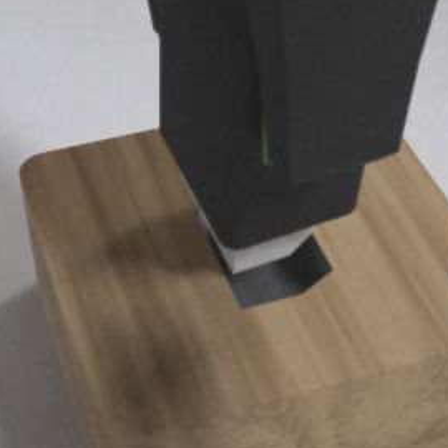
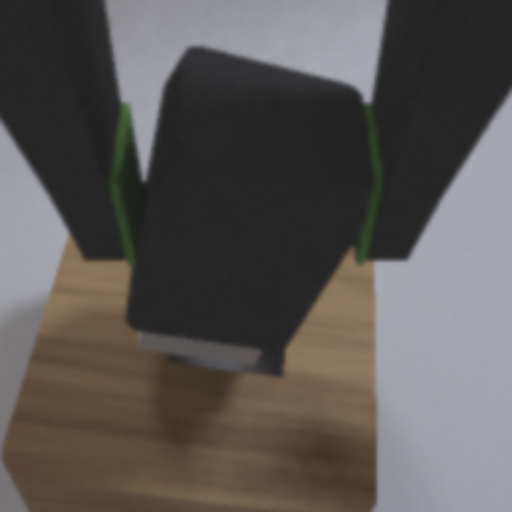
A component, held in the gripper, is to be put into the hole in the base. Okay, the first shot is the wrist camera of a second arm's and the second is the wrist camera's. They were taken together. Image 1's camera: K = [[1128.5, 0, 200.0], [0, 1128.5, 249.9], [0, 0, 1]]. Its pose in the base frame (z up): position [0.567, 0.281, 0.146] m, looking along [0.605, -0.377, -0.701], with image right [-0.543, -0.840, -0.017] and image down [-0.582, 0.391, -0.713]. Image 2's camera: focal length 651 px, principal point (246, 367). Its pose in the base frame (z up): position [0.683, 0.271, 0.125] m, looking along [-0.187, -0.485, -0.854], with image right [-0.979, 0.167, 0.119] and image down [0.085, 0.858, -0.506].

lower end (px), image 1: (251, 209)
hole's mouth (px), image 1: (267, 249)
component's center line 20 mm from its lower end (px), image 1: (260, 117)
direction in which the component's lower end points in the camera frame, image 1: [-0.03, 0.60, 0.80]
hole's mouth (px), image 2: (230, 333)
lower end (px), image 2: (198, 321)
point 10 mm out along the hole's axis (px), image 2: (236, 300)
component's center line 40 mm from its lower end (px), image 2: (264, 149)
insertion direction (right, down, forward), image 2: [-0.12, 0.51, 0.85]
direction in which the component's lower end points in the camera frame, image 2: [-0.27, 0.47, 0.84]
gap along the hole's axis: 2.9 mm
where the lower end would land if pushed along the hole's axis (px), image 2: (197, 330)
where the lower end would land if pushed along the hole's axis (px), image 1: (250, 224)
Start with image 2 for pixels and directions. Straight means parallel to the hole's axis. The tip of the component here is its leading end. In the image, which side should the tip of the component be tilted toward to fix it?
Right
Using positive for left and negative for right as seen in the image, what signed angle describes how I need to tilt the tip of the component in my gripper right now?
-9°
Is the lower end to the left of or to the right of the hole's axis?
left
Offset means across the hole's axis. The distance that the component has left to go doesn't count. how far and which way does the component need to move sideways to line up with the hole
5.9 mm right
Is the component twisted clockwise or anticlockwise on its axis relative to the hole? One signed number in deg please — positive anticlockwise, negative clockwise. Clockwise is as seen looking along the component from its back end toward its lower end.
+5
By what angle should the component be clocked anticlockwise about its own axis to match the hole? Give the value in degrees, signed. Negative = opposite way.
-5
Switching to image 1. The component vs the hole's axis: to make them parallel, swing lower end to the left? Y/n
no
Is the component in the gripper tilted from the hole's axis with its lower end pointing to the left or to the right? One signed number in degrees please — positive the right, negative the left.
-3
